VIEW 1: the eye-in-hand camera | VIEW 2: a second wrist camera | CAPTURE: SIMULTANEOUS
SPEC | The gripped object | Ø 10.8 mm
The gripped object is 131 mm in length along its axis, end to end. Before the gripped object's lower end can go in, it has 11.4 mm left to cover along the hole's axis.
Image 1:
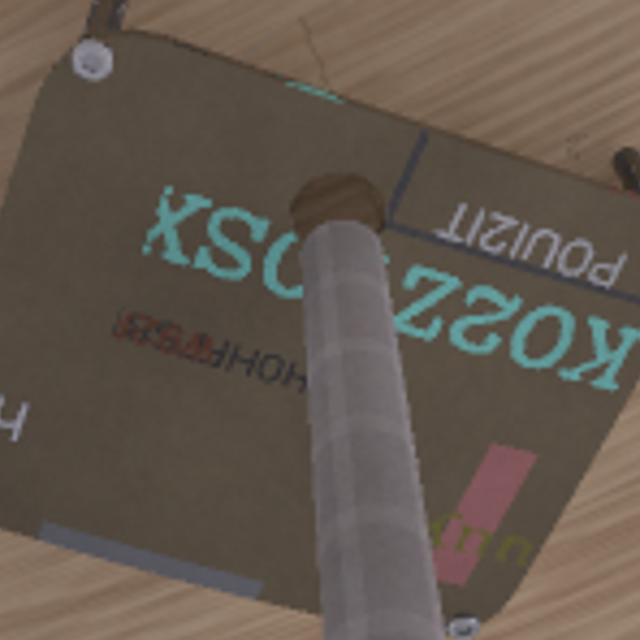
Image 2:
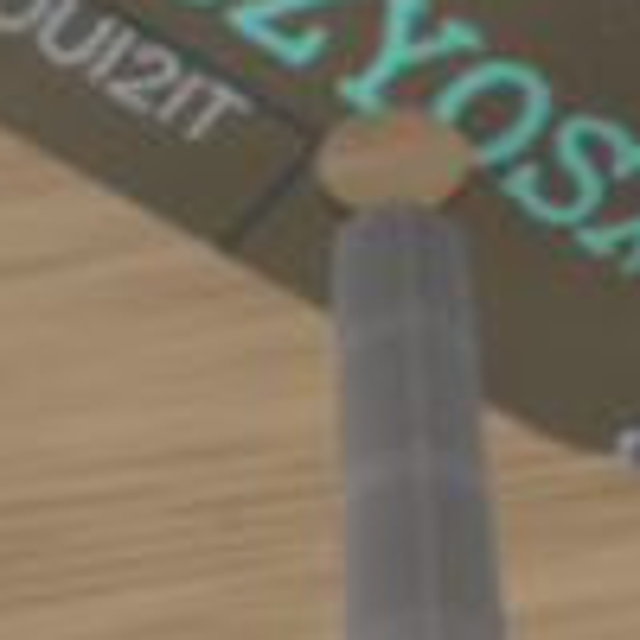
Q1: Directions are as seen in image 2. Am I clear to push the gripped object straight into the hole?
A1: Yes. It's lined up and straight, so guide it straight in.
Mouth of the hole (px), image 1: (337, 215)
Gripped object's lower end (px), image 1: (342, 255)
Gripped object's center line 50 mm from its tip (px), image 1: (367, 495)
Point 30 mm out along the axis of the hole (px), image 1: (350, 331)
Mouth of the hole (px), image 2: (394, 171)
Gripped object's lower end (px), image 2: (399, 253)
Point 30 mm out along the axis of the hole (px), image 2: (409, 409)
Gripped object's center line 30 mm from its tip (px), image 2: (416, 520)
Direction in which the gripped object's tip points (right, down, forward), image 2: [-0.06, -0.56, 0.83]
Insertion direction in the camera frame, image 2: [-0.06, -0.56, 0.83]
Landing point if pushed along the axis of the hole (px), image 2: (394, 171)
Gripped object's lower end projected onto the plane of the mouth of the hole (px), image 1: (337, 215)
